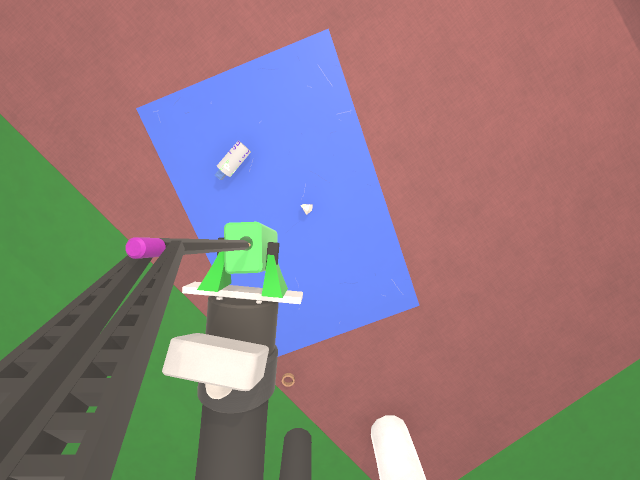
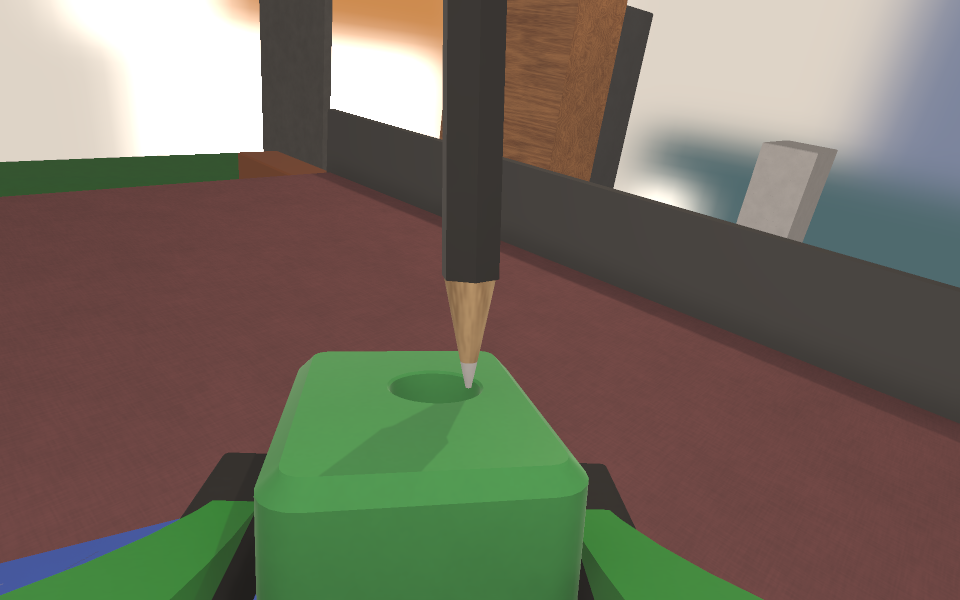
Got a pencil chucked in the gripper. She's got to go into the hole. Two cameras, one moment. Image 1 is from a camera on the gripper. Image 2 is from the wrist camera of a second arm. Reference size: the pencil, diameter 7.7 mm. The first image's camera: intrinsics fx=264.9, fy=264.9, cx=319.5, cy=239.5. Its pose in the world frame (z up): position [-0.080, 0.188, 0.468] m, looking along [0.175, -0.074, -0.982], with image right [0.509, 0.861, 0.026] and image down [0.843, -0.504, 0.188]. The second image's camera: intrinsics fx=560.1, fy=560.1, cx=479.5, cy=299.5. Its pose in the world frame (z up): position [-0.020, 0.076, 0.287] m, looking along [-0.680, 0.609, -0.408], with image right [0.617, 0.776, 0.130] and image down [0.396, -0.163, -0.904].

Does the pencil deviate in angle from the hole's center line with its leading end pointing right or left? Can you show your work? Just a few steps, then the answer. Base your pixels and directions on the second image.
Leading end at (468, 387)
30 mm back along its center line: (472, 153)
If it were straight, that would be at (480, 154)
The difference has a component of 8.4 px left
At about 8.23 px/mm, that's 8.4 / 8.23 = 1.0 mm
Its tail end leans asin(1.0 / 30) = 2° that way, so its leading end points right
Answer: Right
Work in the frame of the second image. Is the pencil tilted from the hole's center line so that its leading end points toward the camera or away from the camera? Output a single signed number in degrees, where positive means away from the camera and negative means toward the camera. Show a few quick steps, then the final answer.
If it were straight, the pencil would be seen about 70° from end-on
It's seen about 67° from end-on
Its tail end leans 70 - 67 = 3° toward the camera, so its leading end points away from the camera
Answer: 3
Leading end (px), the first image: (250, 244)
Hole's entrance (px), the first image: (245, 243)
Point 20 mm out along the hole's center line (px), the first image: (238, 242)
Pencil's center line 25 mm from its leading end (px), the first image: (240, 245)
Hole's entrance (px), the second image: (435, 385)
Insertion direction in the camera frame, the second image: [-0.05, 0.98, 0.19]
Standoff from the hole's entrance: 0.2 mm
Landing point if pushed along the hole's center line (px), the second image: (468, 388)
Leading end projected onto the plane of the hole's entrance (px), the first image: (250, 244)
